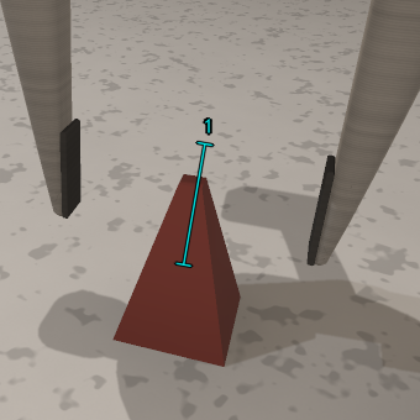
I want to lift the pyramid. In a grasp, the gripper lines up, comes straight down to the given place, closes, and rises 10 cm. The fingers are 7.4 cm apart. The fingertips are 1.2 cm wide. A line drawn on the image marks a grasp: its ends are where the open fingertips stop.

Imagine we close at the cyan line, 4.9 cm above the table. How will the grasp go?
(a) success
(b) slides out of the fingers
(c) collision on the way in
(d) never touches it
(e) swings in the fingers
a
